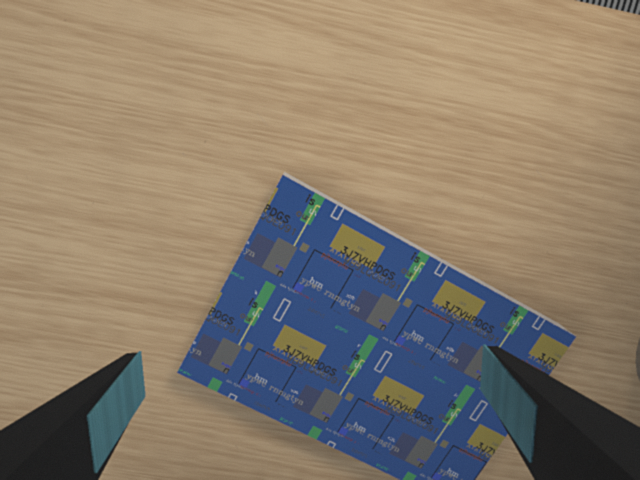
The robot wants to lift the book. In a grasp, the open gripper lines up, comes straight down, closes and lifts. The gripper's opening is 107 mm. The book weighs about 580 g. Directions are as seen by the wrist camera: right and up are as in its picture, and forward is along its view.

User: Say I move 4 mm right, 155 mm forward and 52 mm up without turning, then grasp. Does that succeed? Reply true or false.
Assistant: false
